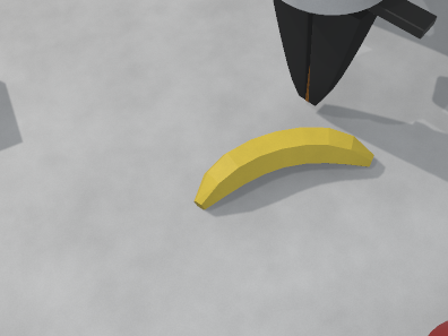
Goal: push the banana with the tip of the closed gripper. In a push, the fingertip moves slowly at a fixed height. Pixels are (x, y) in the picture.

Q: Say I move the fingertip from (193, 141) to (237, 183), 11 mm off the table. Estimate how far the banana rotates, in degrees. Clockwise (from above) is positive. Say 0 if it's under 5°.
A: -23
